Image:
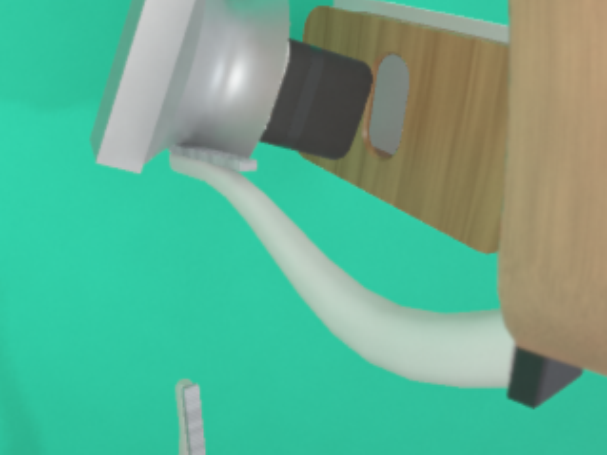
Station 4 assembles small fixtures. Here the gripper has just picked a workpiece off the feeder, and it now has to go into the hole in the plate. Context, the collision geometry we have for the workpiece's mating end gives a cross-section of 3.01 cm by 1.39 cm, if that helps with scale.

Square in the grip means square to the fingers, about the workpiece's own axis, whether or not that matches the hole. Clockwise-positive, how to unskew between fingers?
-9.2°
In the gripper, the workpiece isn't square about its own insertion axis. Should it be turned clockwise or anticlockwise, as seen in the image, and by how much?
anticlockwise, 9.2°
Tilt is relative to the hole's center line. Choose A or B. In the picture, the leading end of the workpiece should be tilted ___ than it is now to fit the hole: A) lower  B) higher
B
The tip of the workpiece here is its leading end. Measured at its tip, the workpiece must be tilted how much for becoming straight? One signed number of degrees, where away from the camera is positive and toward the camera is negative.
+10.1°
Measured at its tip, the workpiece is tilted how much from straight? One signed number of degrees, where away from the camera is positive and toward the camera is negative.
-10.1°
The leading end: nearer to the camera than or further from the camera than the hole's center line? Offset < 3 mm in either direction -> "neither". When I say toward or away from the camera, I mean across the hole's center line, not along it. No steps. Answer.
neither
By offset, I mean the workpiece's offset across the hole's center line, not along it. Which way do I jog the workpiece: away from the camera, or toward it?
toward
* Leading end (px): (351, 112)
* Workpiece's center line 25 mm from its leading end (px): (276, 90)
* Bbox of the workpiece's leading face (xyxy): [331, 65, 372, 158]
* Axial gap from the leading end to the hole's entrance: 12.0 mm
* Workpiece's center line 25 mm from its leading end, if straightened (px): (282, 116)
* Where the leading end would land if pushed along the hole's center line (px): (381, 110)
